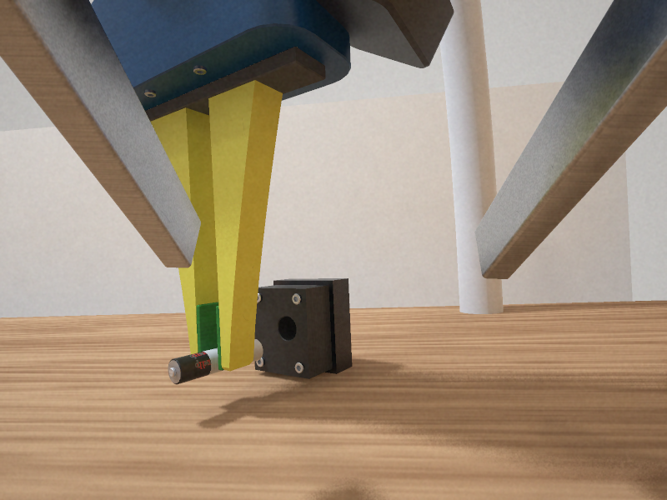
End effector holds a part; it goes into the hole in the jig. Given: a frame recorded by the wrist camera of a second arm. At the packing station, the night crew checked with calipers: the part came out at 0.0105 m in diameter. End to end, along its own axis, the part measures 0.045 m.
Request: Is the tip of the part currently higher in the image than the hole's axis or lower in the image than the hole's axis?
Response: Lower
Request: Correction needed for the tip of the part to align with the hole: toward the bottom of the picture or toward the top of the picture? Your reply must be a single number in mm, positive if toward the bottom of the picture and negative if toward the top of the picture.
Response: -6.1
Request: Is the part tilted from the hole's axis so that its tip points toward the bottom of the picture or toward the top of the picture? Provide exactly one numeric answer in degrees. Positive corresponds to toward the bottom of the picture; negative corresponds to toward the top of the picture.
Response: 1
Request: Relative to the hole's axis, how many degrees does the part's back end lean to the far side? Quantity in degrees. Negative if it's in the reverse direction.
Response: 4
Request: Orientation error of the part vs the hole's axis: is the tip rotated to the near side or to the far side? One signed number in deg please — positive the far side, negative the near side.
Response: -4
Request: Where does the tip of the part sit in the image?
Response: (256, 349)
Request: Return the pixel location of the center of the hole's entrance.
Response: (286, 328)
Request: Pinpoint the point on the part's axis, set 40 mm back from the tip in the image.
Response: (183, 369)
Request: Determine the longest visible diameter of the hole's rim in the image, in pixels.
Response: 24 px
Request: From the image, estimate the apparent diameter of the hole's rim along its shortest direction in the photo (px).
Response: 18 px
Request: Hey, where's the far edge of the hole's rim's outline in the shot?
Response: (278, 331)
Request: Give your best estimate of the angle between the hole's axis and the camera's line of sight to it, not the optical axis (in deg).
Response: 42°
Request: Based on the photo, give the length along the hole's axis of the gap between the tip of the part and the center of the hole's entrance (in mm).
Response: 23.8 mm
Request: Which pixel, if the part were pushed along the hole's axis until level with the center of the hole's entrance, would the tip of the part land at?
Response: (287, 340)
